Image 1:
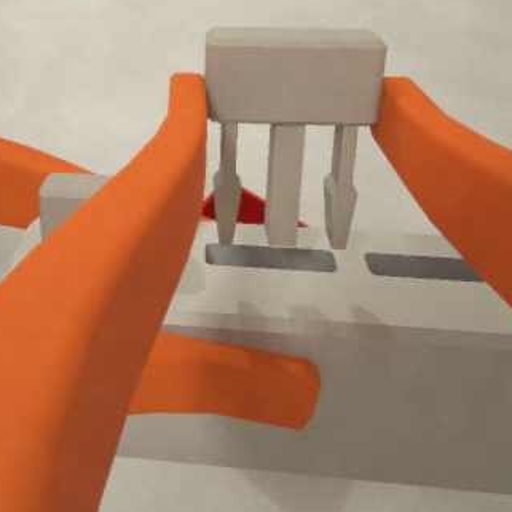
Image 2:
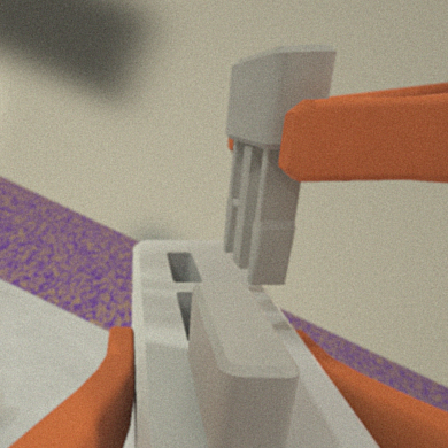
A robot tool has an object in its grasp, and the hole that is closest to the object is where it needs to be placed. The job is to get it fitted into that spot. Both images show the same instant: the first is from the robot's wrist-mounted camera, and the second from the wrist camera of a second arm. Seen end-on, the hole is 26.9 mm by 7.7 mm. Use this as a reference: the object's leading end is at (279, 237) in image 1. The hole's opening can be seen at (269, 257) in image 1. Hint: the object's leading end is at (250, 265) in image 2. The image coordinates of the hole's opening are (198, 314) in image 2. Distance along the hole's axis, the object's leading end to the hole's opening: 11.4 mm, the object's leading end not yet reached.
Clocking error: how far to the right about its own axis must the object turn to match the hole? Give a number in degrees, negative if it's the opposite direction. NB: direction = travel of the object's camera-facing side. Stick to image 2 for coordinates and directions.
-2
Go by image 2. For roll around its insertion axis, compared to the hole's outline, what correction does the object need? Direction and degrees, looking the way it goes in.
Clockwise 2°
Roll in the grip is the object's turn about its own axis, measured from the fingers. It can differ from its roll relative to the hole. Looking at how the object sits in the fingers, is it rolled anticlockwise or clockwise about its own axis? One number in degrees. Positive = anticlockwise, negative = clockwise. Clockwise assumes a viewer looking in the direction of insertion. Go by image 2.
0
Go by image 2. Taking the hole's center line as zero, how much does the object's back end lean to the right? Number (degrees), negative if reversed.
0
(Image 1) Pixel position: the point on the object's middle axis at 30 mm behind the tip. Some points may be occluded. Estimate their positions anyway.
(290, 87)
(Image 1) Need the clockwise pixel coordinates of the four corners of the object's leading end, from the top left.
(217, 225), (338, 229), (346, 249), (218, 245)
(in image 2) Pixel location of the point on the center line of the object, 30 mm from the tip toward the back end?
(269, 112)
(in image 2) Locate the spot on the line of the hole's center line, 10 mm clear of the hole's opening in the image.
(201, 272)
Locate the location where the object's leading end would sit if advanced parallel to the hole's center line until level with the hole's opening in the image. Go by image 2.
(244, 314)
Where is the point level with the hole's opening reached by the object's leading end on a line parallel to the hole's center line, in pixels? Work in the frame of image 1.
(276, 288)
